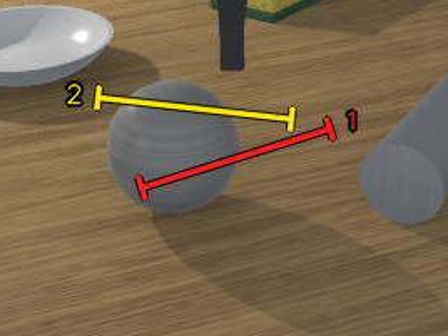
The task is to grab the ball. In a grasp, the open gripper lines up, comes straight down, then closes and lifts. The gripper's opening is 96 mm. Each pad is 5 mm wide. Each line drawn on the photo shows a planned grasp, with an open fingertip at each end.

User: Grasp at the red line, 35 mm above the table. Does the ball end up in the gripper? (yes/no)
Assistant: no
